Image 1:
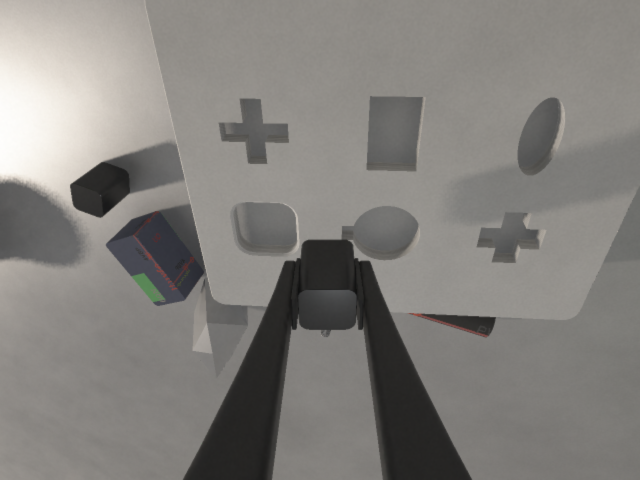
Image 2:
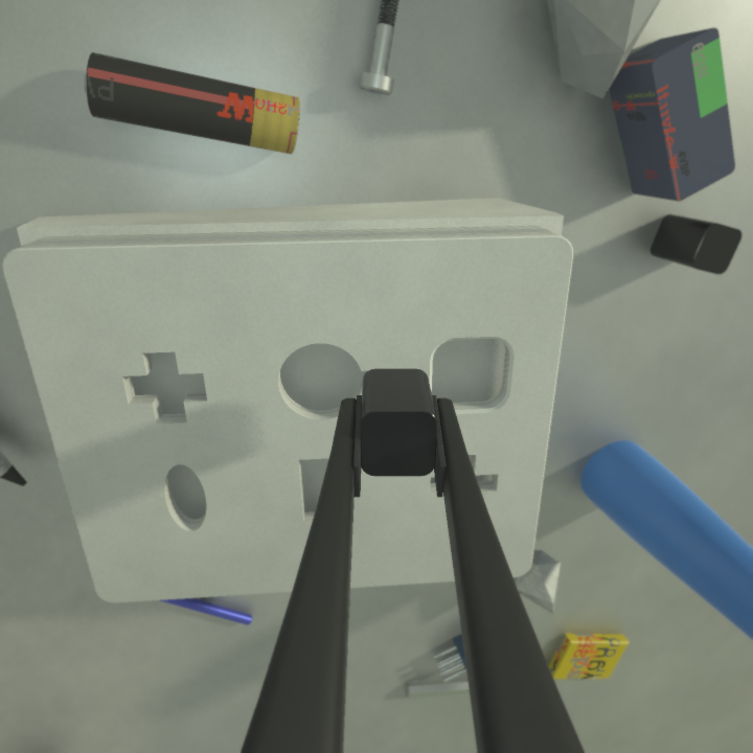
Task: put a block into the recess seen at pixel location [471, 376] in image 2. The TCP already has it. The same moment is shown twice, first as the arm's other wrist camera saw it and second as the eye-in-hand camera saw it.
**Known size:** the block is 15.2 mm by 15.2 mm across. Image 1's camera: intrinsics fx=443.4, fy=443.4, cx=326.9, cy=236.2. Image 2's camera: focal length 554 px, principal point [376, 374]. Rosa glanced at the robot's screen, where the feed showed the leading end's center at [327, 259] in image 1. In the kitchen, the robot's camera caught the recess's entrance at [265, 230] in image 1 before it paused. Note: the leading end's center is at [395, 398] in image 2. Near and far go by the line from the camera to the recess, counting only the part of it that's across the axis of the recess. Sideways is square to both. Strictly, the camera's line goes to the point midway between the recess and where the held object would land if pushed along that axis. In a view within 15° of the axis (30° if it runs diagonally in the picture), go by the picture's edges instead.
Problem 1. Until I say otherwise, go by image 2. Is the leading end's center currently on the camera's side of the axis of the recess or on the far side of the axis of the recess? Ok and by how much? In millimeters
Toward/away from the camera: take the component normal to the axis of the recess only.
Camera's side, 8.4 mm
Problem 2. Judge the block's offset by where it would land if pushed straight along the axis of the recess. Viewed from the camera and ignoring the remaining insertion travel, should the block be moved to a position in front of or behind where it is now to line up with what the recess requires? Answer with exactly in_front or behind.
behind
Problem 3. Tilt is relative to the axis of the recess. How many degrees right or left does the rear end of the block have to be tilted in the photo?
4° right.
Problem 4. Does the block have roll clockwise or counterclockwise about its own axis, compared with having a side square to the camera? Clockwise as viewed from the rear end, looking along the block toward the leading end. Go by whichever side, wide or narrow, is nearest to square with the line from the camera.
Clockwise
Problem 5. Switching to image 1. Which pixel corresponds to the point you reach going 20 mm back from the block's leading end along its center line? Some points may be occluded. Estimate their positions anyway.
[327, 308]
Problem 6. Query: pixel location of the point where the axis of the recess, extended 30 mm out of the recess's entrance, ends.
[244, 295]
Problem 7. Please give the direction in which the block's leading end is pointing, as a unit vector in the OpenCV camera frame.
[0.00, -0.60, 0.80]
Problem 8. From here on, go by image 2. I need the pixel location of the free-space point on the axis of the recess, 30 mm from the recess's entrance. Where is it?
[504, 435]
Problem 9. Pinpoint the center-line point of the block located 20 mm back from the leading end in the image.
[398, 442]
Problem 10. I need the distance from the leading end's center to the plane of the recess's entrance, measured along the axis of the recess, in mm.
12.3 mm
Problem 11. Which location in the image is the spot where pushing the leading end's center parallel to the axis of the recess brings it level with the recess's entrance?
[390, 376]
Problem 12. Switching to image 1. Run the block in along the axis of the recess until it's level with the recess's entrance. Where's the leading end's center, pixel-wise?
[330, 234]
